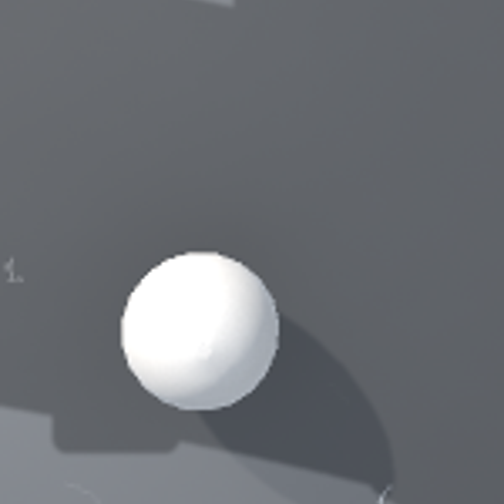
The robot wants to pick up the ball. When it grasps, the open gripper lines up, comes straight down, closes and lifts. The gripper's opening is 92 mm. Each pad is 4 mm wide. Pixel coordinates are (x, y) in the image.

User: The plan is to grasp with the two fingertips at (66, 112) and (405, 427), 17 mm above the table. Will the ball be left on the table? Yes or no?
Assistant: Yes
